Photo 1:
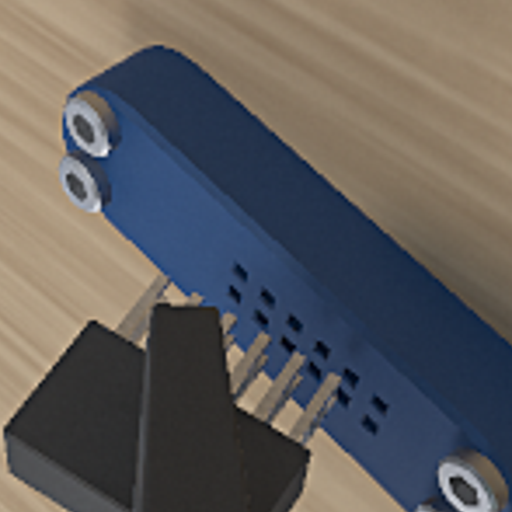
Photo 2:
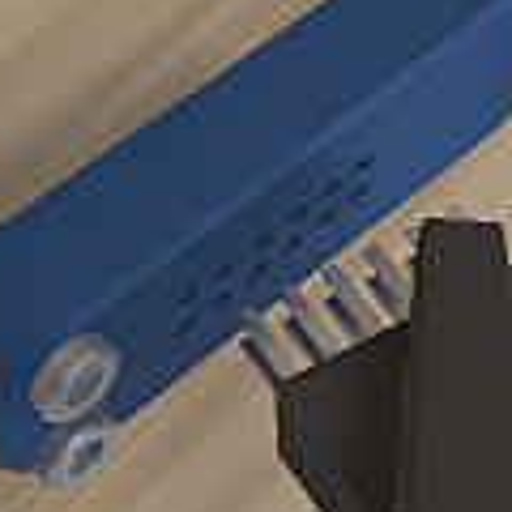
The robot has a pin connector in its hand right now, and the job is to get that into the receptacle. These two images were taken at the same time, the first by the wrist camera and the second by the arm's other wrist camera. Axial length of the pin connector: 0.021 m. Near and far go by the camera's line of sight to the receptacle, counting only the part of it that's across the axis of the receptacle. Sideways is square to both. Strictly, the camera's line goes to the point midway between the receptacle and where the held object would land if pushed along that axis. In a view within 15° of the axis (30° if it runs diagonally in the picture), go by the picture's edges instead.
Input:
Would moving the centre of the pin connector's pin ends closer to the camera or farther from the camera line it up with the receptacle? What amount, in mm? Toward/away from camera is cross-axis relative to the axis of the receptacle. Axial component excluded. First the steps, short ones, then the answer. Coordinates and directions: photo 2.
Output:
Photo 2: leading end at (350, 275), receptacle at (277, 246)
Photo 1: leading end at (247, 337), receptacle at (303, 347)
Let g be the gap along the axis, d the offset away from photo 2's camera, and s the offset downward in photo 2
s ≈ -1.8 mm
In photo 2 it looks 5.4 mm out along the axis: 0.92 g + 0.38 d = 5.4
In photo 1 it looks -3.7 mm across the axis (down is positive): -0.74 d + 0.67 s = -3.7
Solving: g = 4.5 mm, d = 3.4 mm
=> closer, 3.4 mm
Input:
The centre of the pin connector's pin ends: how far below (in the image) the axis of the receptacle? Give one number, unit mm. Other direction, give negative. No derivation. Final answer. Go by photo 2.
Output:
-1.8
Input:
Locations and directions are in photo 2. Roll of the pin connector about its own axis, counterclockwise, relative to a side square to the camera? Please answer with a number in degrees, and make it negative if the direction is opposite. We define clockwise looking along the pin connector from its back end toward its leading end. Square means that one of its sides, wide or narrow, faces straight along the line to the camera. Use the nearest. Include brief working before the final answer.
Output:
Across its leading end, its midline runs from (238, 330) to (456, 223)
Square to the camera, that would run from (250, 357) to (449, 195)
So it's rolled about 23° clockwise
=> -23
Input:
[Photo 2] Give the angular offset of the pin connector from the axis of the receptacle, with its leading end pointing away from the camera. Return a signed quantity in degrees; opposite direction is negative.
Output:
13
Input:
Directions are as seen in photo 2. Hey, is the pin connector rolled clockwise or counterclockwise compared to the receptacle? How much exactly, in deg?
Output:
counterclockwise, 2°
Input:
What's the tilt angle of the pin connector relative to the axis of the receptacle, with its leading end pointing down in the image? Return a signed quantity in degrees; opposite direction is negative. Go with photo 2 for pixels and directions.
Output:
-9
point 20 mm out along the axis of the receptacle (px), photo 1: (137, 472)
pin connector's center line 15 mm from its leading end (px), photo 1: (151, 467)
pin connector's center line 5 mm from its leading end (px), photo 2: (387, 321)
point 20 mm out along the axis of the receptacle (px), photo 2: (484, 422)
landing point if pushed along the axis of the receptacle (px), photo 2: (306, 238)
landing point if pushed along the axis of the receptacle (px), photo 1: (283, 311)
